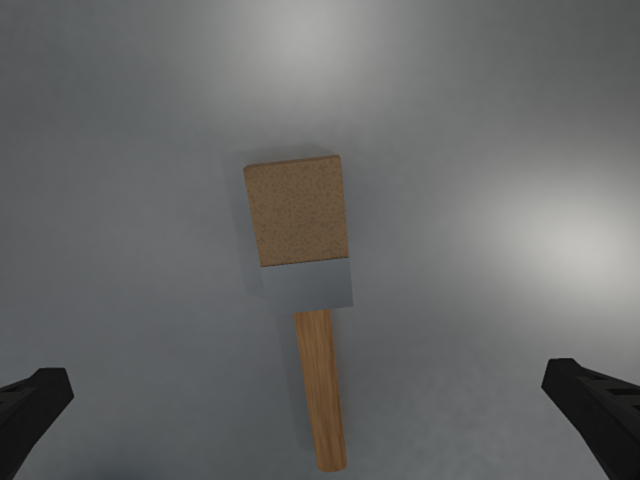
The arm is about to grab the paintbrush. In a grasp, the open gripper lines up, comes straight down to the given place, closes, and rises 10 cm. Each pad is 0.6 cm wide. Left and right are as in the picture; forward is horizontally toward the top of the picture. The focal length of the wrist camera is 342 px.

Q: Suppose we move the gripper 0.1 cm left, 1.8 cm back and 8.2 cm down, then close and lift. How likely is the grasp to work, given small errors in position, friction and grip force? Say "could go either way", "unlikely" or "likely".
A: could go either way
